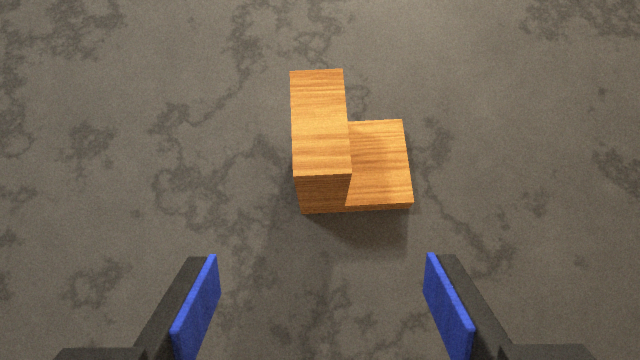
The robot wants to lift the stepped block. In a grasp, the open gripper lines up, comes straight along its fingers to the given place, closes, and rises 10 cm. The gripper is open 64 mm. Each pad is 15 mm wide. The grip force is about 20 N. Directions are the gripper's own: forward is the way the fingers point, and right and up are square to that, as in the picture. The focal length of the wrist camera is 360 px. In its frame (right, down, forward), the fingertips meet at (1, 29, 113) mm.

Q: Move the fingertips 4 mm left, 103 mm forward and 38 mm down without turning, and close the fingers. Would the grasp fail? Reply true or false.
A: true

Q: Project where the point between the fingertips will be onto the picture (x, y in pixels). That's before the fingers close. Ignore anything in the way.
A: (315, 226)
